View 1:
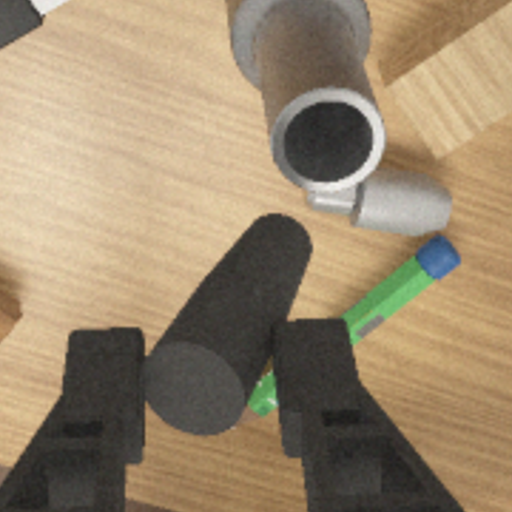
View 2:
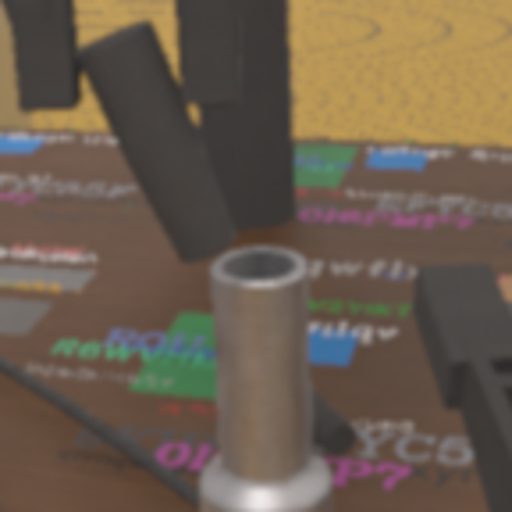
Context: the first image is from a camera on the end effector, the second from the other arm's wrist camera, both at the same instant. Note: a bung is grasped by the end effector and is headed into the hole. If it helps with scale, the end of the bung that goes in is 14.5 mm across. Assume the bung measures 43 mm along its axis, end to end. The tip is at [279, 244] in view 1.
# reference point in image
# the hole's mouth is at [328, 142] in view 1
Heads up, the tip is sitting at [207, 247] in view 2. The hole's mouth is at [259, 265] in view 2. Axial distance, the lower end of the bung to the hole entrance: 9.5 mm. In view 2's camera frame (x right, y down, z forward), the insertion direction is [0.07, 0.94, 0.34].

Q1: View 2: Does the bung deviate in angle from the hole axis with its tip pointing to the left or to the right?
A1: Right
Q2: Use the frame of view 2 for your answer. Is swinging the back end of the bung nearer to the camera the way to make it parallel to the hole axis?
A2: Yes
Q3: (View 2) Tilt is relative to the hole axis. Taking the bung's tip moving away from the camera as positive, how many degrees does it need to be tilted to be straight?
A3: 3°
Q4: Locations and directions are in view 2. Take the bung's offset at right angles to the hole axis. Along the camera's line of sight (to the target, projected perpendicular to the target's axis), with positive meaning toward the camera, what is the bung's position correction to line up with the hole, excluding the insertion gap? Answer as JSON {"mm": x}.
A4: {"mm": -13.1}
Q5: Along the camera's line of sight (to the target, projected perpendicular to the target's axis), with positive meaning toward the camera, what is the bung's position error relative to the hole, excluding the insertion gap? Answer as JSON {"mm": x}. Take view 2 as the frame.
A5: {"mm": 13.1}
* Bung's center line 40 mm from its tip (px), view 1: [198, 377]
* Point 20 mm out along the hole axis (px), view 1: [343, 198]
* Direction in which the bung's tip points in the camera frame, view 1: [0.33, -0.47, 0.82]
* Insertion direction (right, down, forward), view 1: [-0.02, -0.51, 0.86]
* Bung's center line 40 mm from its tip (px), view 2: [119, 53]
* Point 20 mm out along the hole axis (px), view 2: [255, 169]
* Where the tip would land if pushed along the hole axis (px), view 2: [210, 294]
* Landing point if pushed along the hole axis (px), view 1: [274, 216]
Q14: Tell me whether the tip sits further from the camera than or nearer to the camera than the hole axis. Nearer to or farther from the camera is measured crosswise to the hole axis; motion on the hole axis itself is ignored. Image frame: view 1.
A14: Further
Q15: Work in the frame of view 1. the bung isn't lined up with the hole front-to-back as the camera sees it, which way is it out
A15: back, away from the camera
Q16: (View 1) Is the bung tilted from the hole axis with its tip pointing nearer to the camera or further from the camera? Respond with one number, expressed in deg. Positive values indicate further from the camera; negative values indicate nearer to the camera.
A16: 5
